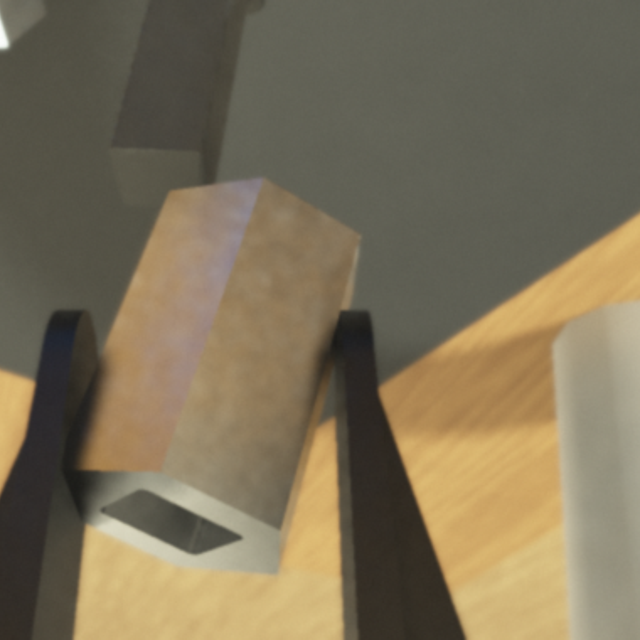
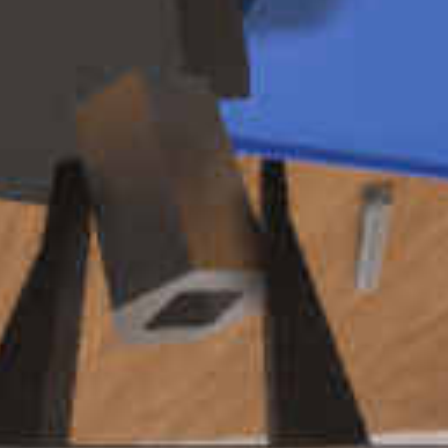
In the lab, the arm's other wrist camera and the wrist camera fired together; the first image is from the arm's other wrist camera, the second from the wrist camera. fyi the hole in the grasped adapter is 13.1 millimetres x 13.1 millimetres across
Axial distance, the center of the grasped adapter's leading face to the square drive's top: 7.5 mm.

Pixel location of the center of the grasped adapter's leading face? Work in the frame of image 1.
(264, 243)
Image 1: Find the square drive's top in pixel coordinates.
(161, 179)
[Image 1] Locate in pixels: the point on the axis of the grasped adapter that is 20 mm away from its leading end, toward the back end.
(220, 373)
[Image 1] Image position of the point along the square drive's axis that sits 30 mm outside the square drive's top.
(118, 376)
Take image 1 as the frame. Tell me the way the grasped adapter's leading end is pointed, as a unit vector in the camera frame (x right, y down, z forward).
[0.26, -0.76, 0.59]
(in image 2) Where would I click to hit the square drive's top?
(218, 83)
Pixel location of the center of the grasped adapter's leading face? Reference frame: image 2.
(144, 114)
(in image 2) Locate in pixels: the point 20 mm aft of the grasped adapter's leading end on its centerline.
(167, 205)
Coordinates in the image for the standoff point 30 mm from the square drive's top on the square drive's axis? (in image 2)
(237, 219)
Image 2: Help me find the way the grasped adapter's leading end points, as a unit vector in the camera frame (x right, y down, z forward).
[-0.26, -0.75, 0.61]
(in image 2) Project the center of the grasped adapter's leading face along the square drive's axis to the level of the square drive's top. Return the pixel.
(142, 82)
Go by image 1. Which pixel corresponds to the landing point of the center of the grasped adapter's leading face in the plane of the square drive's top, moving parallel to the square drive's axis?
(270, 198)
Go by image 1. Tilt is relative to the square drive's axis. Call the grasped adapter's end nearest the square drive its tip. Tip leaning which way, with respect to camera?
Toward the camera.
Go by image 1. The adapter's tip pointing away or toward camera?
toward
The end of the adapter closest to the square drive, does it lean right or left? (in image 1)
It leans right.
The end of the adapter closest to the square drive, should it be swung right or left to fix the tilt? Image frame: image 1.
It should be swung left.
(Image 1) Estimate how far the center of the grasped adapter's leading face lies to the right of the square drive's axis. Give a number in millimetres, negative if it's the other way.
15.1
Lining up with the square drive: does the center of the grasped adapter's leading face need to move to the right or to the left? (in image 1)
Left
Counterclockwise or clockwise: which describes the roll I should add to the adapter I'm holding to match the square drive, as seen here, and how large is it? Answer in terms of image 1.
Counterclockwise, 34.2°.
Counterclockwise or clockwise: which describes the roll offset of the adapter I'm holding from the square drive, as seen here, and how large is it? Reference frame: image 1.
Clockwise, 34.2°.
